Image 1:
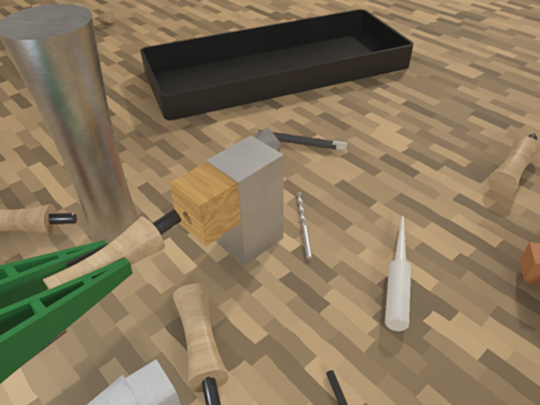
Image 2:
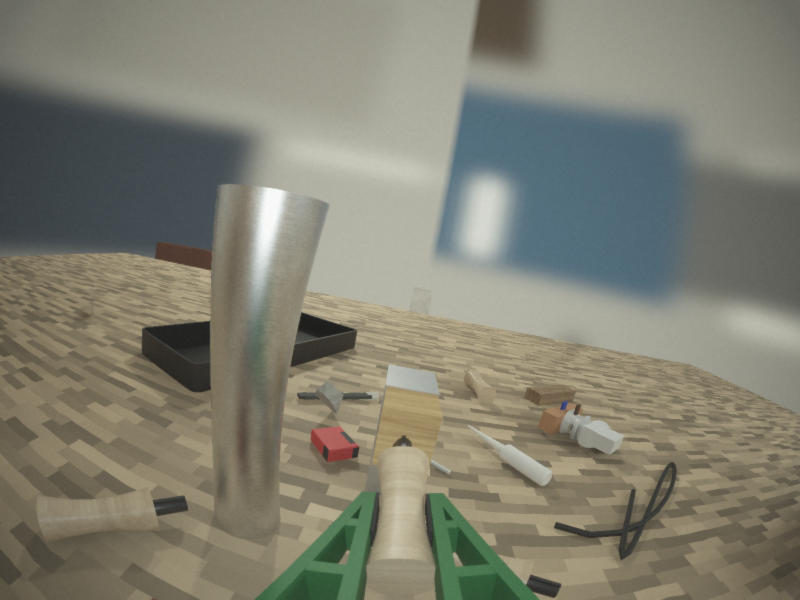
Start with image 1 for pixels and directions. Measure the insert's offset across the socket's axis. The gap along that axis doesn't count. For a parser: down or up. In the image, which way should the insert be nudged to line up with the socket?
down
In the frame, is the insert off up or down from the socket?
up
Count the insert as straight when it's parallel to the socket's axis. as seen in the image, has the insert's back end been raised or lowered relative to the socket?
it's been lowered.
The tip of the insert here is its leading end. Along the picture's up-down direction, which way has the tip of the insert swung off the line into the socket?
Upward
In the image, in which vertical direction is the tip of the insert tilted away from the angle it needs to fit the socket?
Up
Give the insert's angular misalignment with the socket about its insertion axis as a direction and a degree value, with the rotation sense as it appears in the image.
anticlockwise 10.1 deg
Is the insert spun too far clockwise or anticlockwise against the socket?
anticlockwise
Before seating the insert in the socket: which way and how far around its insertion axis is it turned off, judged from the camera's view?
counterclockwise 10.1°
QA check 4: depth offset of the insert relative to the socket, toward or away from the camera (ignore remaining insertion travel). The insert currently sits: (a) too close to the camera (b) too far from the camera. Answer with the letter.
a
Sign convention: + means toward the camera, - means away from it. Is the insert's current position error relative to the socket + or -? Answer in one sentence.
The error is +.
